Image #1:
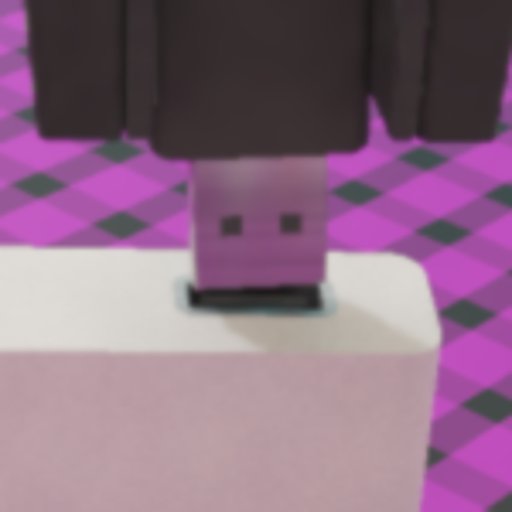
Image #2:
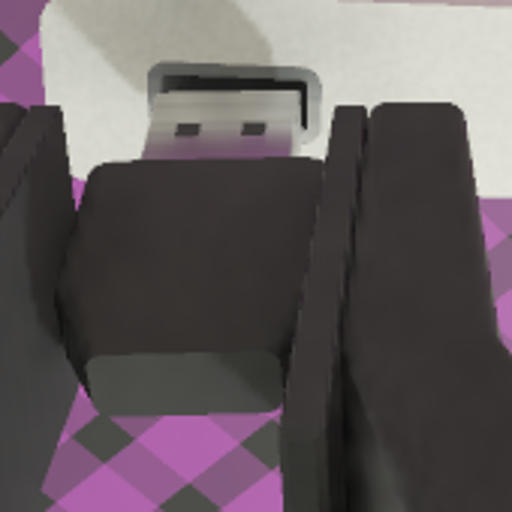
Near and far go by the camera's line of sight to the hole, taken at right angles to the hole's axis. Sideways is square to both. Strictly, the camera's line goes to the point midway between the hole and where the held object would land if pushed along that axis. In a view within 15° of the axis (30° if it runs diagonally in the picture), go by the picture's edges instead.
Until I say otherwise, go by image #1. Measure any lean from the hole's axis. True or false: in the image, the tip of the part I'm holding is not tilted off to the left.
True
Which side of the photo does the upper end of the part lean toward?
The left.
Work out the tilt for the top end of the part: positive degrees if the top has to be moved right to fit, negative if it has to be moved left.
+4°
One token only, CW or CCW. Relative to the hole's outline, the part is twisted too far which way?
CCW
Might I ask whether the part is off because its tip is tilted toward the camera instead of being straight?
Yes
